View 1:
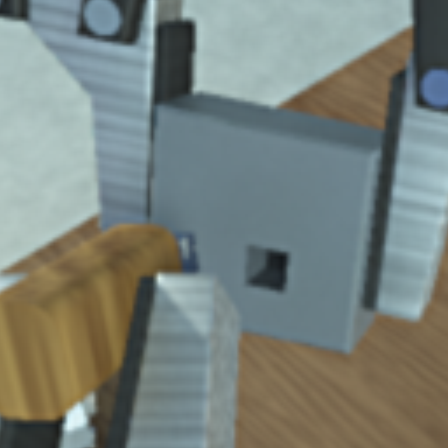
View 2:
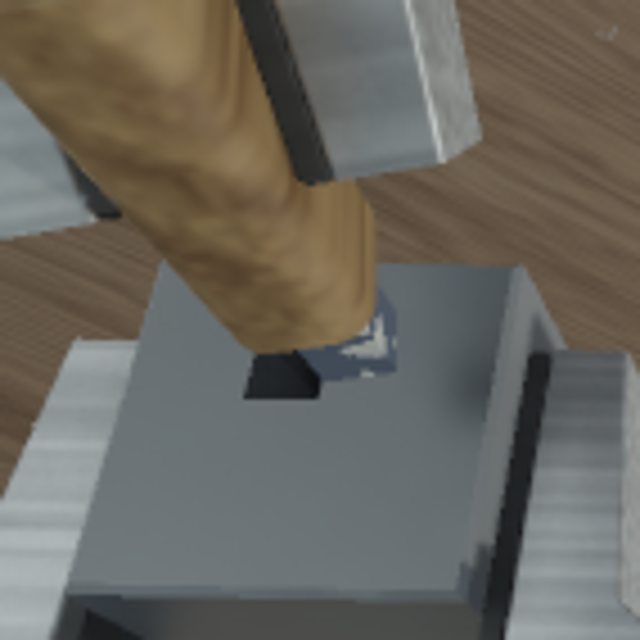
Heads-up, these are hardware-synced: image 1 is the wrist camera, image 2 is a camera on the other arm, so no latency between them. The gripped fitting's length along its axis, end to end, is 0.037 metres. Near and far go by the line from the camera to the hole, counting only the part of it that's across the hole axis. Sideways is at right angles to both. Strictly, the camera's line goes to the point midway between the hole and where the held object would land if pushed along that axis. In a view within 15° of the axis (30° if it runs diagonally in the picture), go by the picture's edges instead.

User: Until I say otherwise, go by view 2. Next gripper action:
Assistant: Twist the gripped fitting 11.5° clockwise, as seen from its rear end. Move the gripped fitting 4.8 mm to the left and 8.2 mm away from the viewer. Then guide it straight in.
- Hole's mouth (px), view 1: [266, 268]
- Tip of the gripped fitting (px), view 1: [178, 251]
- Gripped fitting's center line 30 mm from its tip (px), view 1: [57, 335]
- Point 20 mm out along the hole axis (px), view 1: [211, 314]
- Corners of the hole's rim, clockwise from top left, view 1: [247, 244], [289, 253], [285, 293], [244, 284]
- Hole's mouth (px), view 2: [288, 366]
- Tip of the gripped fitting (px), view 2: [362, 348]
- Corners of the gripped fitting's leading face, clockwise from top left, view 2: [327, 324], [398, 314], [398, 373], [326, 384]
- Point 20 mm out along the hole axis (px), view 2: [142, 209]
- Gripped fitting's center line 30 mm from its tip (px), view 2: [124, 30]
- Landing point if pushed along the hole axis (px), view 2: [402, 398]
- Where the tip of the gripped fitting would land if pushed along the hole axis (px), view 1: [200, 237]
